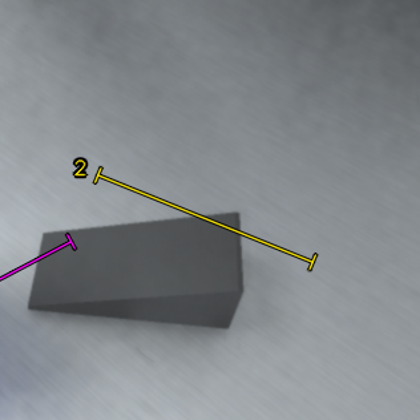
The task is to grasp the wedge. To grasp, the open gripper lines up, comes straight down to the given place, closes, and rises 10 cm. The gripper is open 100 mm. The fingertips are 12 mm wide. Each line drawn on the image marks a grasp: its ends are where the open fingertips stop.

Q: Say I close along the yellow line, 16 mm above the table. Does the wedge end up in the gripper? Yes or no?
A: No
